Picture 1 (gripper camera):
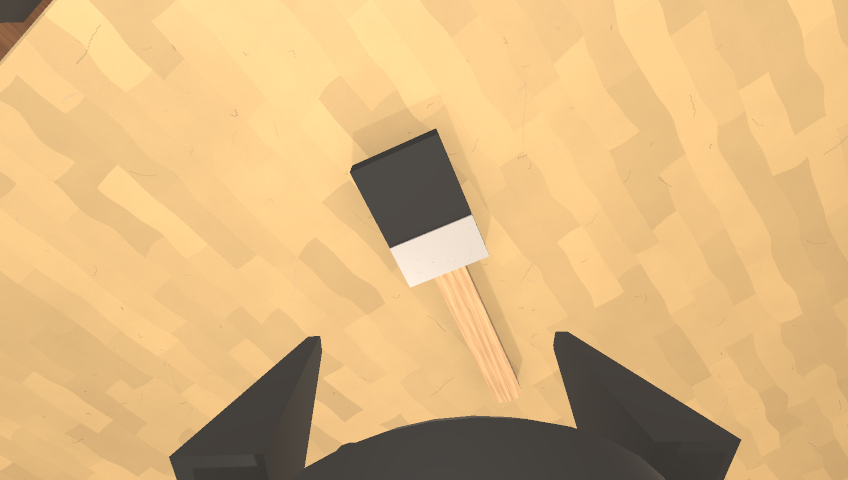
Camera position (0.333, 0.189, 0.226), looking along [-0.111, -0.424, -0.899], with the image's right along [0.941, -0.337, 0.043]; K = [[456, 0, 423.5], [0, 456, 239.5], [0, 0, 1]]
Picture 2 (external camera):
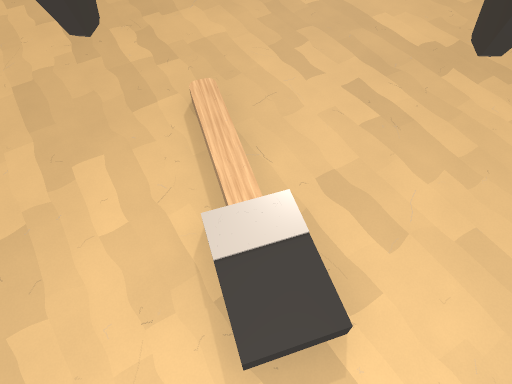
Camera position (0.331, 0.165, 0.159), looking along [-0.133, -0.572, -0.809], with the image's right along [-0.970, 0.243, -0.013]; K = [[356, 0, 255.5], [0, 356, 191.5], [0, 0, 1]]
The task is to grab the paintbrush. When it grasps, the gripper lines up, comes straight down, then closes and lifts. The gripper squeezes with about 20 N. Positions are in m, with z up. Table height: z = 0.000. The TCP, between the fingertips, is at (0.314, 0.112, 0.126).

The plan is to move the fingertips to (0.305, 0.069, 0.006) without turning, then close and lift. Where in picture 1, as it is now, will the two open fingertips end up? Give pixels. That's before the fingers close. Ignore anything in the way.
(373, 267) and (489, 266)

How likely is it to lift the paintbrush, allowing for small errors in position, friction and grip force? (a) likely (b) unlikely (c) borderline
a
